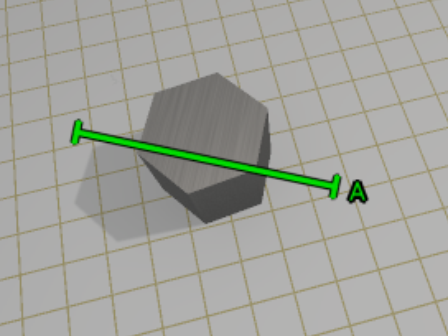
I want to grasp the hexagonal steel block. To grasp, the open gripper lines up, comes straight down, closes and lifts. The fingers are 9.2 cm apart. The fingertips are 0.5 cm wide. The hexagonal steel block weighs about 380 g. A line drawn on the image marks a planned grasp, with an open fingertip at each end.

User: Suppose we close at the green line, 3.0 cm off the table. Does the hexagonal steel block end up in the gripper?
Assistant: Yes
